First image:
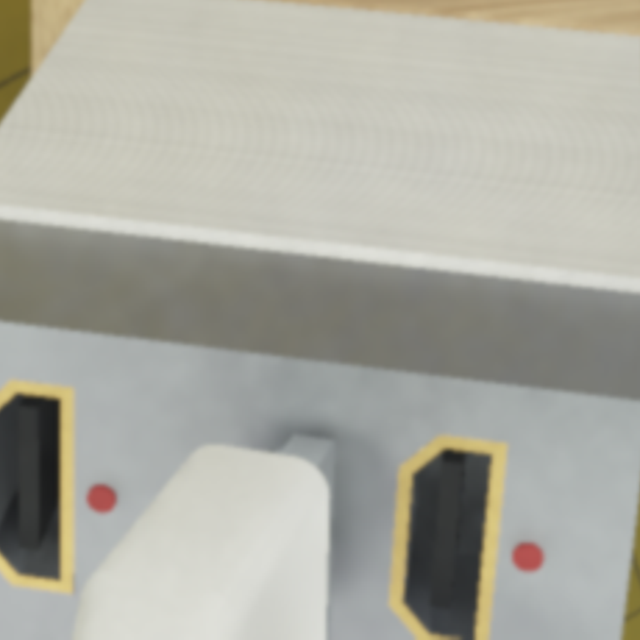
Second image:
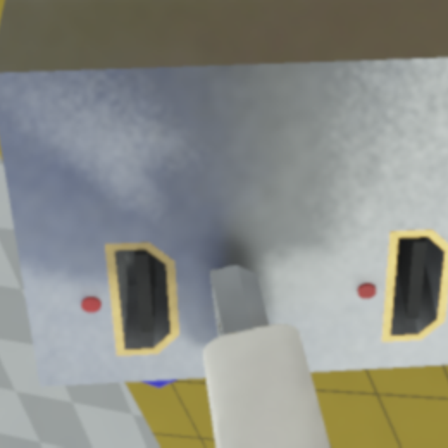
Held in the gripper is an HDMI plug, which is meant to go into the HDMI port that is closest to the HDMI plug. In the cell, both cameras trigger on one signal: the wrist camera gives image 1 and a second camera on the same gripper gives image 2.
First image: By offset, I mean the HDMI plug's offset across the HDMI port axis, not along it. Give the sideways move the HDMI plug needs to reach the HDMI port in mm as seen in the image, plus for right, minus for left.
+9.2 mm
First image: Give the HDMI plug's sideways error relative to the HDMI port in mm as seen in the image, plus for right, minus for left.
-9.2 mm
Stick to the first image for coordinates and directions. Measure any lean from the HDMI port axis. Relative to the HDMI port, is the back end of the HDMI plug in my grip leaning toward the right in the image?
No
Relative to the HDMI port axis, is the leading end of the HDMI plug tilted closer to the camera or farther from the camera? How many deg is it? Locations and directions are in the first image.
8° farther
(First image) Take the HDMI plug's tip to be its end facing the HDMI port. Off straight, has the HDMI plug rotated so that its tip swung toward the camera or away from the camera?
Away from the camera
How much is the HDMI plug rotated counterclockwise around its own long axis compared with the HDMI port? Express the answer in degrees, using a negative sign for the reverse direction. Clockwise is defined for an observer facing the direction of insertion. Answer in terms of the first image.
+3
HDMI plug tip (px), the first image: (299, 535)
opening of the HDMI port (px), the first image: (445, 543)
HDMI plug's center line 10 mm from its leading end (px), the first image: (251, 610)
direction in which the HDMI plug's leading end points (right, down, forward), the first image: [0.32, -0.18, 0.93]
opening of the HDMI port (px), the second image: (144, 300)
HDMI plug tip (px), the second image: (236, 305)
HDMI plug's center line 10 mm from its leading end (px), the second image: (256, 392)
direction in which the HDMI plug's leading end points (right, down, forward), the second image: [-0.23, -0.67, 0.70]
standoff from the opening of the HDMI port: 1.2 mm
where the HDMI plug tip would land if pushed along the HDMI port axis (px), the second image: (236, 296)
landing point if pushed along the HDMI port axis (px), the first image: (302, 523)
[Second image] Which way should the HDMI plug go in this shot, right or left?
It should go left.
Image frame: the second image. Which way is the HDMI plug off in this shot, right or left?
It's off to the right.
